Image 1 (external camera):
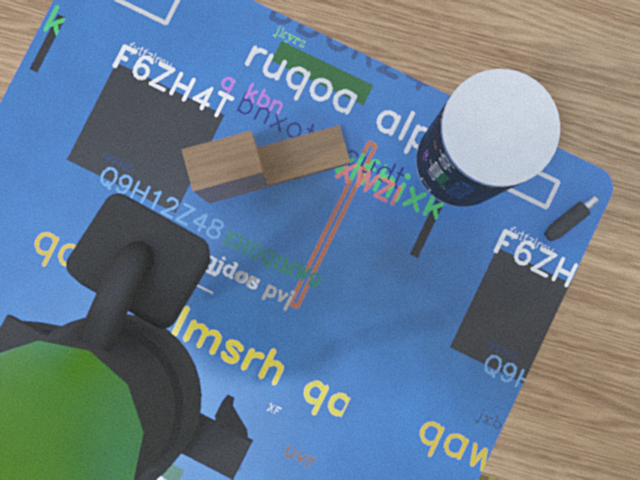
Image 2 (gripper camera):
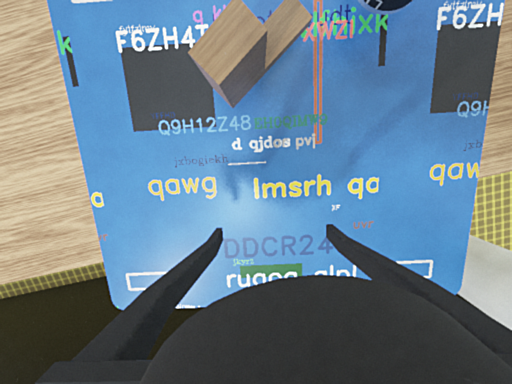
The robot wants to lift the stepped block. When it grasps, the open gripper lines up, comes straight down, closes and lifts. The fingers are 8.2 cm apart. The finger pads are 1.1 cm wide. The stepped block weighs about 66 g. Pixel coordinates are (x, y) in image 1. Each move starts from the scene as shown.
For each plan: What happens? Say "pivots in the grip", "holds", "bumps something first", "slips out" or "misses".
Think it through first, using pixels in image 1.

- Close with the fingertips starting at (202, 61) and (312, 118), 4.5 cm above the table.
Way in: clear.
Between the pads: nothing. They close 2.4 cm to the side of it.
Answer: misses

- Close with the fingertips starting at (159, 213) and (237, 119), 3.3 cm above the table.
Way in: clear.
The fingers overlap it by 4.1 cm from their tips.
They meet a corner or a slope.
That's too steep for friction to hold.
Answer: slips out
